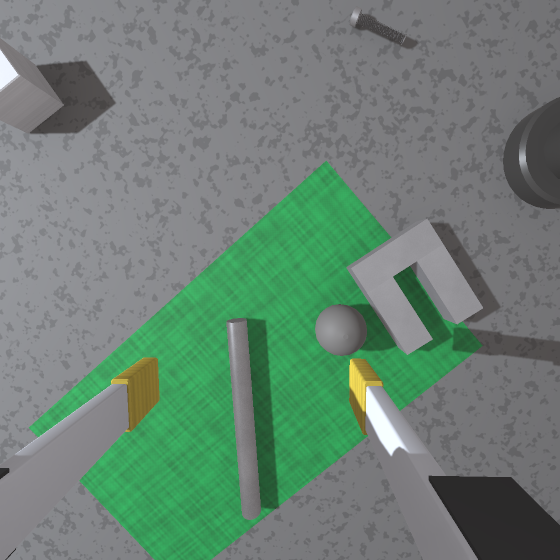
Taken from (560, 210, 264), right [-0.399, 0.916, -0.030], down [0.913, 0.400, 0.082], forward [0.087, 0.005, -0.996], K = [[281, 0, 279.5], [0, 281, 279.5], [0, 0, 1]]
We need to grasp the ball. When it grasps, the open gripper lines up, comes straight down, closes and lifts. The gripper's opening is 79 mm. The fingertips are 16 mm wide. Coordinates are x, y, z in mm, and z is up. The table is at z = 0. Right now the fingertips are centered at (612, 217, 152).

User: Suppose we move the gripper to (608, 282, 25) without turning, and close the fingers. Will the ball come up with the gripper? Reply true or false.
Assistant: true

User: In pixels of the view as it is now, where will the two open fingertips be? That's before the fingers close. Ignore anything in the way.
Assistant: (296, 341) and (388, 341)

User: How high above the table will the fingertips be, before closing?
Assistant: 25 mm

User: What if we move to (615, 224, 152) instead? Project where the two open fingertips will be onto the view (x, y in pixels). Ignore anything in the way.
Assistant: (172, 391) and (362, 393)

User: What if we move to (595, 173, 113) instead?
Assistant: (130, 288) and (273, 288)

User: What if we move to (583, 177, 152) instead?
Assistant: (94, 277) and (287, 276)

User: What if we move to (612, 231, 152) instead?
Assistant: (189, 392) and (380, 394)
